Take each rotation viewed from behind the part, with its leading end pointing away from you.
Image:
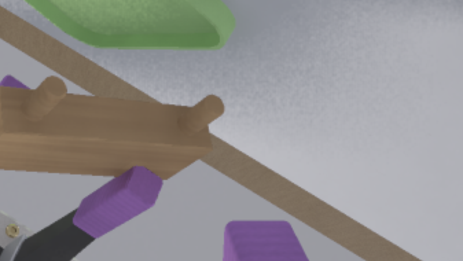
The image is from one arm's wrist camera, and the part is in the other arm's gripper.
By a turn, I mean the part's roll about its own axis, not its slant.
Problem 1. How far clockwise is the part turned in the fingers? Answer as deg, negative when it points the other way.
+32
